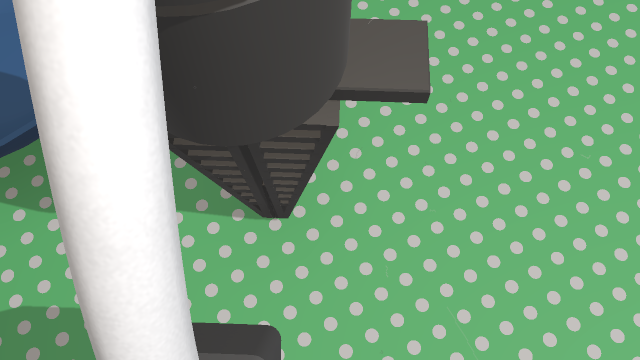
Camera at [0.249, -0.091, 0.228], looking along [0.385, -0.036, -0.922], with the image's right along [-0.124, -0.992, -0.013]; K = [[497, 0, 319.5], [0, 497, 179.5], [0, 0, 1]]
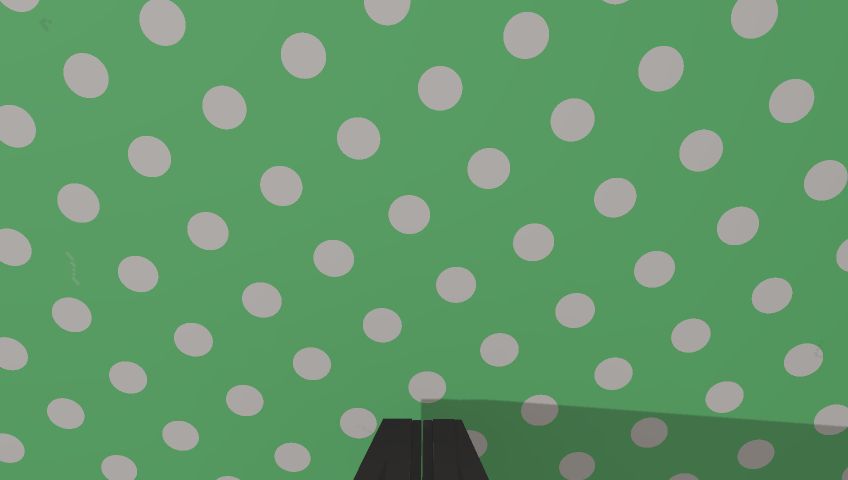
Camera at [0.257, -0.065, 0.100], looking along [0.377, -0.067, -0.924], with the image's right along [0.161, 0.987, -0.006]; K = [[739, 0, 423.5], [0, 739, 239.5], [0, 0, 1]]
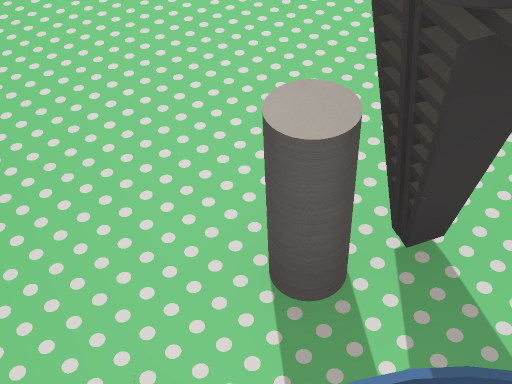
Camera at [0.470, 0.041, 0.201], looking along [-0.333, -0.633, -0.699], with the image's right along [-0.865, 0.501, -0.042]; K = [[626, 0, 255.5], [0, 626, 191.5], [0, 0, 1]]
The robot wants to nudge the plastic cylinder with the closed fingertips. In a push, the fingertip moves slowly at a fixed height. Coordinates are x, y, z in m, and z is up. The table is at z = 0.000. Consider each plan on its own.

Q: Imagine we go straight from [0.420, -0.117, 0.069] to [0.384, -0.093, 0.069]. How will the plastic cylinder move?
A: It starts to tip over.

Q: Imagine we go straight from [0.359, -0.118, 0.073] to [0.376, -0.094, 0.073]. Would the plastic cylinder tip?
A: Yes
